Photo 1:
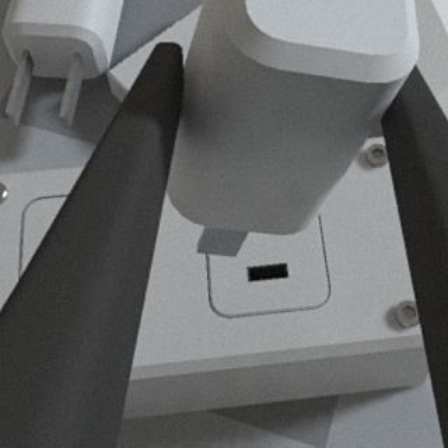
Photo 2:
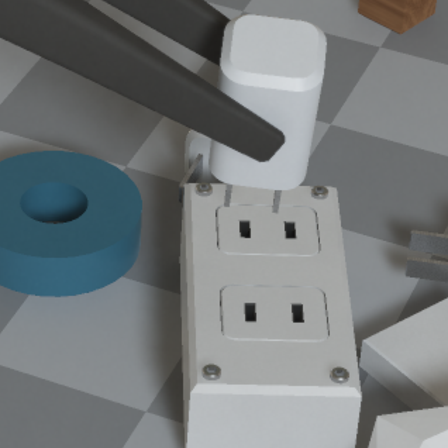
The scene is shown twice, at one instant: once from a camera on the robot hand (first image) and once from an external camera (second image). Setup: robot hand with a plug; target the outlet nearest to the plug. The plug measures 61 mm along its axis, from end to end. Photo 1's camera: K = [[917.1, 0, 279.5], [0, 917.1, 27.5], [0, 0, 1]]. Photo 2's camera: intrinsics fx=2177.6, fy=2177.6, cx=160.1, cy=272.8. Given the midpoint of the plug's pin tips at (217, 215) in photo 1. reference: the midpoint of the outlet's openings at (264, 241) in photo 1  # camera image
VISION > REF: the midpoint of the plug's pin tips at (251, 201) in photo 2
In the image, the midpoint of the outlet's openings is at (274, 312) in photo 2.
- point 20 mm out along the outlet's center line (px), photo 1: (262, 196)
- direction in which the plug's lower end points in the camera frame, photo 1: [-0.25, 0.60, 0.76]
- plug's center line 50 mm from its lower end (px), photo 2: (270, 75)
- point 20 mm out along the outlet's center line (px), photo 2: (279, 254)
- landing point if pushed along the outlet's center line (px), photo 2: (244, 292)
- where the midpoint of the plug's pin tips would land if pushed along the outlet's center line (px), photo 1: (226, 283)
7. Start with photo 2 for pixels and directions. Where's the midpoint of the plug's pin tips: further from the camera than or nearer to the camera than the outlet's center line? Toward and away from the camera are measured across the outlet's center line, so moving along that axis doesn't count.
further
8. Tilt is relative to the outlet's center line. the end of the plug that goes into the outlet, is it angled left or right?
left
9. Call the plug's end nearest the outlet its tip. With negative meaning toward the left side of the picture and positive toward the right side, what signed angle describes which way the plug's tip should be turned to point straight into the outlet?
+2°
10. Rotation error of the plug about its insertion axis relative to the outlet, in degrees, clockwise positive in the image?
+6
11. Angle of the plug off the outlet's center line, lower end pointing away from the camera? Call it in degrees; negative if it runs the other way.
+15
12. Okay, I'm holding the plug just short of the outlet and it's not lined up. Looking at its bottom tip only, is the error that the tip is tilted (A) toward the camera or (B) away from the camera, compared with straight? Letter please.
B
